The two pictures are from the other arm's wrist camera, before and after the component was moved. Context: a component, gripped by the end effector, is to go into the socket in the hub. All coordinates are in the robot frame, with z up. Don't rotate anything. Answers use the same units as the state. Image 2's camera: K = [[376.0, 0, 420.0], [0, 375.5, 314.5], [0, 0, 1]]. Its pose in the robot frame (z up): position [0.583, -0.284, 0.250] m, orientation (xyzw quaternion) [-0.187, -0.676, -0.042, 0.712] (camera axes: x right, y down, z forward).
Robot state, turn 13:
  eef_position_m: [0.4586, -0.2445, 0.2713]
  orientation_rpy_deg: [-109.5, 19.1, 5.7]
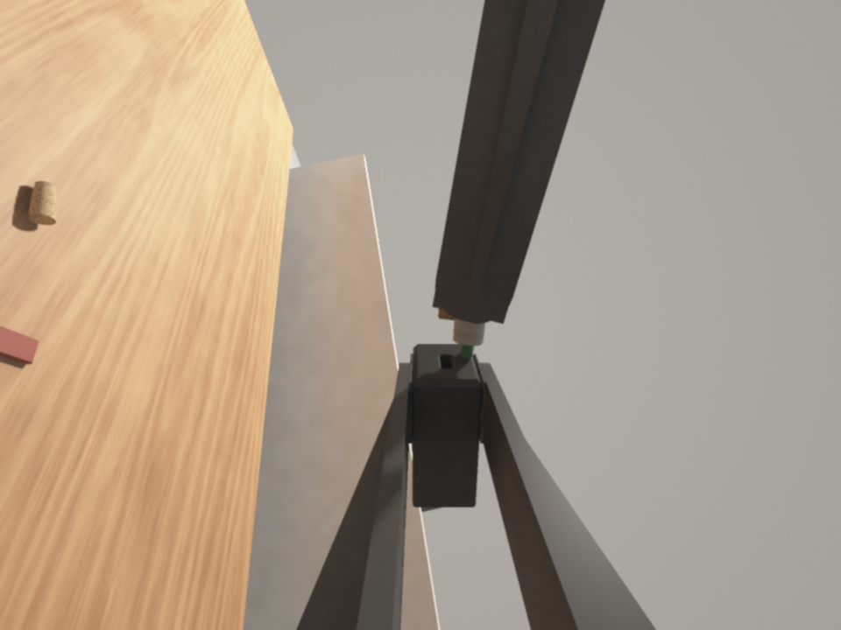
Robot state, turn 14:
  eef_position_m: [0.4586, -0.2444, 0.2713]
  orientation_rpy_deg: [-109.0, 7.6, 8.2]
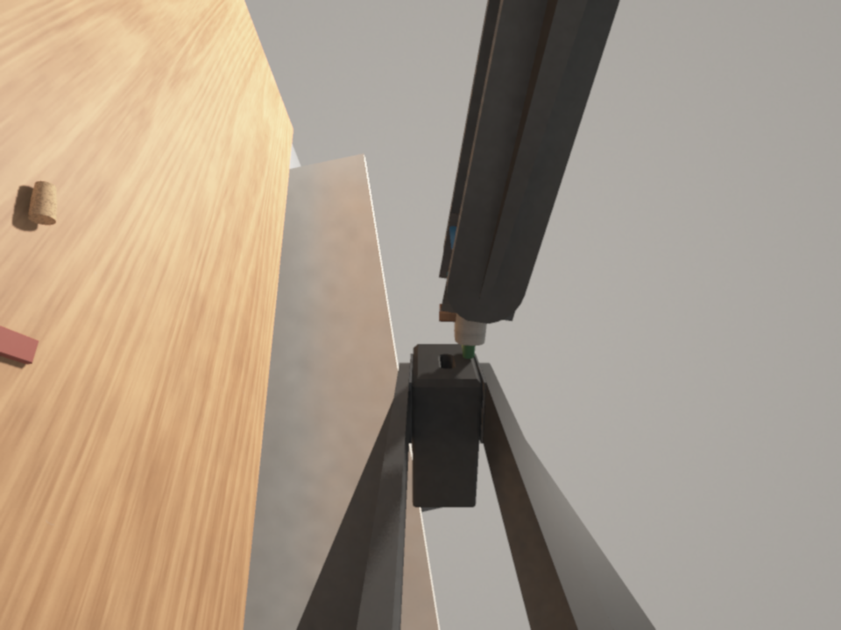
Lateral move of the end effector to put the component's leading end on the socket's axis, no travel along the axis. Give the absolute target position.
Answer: [0.4642, -0.2461, 0.2627]
